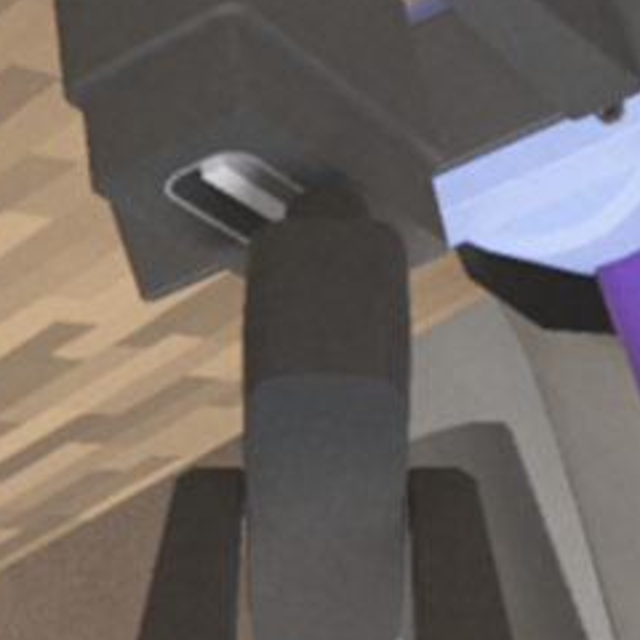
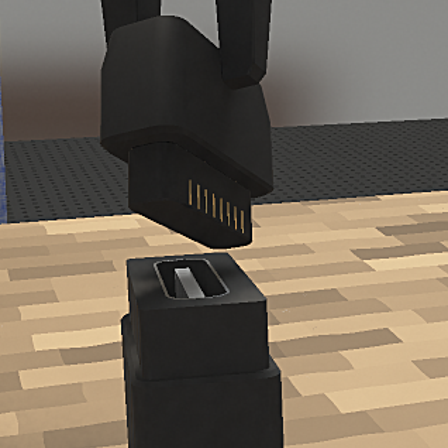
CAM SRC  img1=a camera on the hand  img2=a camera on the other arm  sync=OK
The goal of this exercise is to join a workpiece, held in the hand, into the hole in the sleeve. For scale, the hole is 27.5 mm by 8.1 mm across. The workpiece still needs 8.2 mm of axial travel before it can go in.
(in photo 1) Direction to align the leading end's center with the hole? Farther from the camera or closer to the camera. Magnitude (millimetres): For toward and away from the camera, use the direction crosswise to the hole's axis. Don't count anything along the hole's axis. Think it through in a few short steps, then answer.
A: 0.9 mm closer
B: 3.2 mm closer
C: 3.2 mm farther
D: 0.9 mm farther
Photo 1: leading end at (326, 311), hole at (281, 221)
Photo 2: leading end at (194, 227), hole at (188, 277)
Let g be the gap along the axis, d the offset away from photo 1's camera, and s the offset to the right in photo 1
s ≈ 2.5 mm
In photo 1 it looks 8.7 mm out along the axis: 0.87 g + 0.49 d = 8.7
In photo 2 it looks 7.2 mm out along the axis: 0.98 g - 0.19 d - 0.08 s = 7.2
Solving: g = 8.2 mm, d = 3.2 mm
Answer: B
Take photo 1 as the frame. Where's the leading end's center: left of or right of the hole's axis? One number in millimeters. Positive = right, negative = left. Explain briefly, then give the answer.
Leading end at (326, 311), hole at (281, 221)
Gap along the axis ≈ 8.2 mm
Pushed straight in, it lands at (311, 232)
Its miss has a component of 27.5 px right
Scale that way ≈ 10.8 px/mm
Offset = 27.5 / 10.8 = 2.5 mm
Answer: 2.5
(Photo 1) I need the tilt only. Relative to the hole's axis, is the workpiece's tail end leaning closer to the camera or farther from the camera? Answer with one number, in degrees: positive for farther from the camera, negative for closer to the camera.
-25
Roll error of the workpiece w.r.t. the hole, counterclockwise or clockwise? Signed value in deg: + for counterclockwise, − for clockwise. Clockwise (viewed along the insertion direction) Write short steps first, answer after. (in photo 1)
Across its leading end, its midline runs from (284, 310) to (368, 311)
Matched to the hole, that would run from (292, 329) to (361, 292)
So it's rolled about 34° clockwise
Answer: -34
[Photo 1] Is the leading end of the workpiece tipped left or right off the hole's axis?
Right
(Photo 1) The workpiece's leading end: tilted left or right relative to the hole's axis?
Right
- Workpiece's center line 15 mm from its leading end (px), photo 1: (326, 427)
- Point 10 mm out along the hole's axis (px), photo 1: (299, 318)
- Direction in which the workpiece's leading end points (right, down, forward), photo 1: [-0.01, -0.46, 0.89]
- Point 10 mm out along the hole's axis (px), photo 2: (185, 211)
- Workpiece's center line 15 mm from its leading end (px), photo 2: (192, 130)
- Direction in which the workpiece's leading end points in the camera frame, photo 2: [0.02, 0.95, -0.32]
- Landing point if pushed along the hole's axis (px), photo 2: (197, 282)
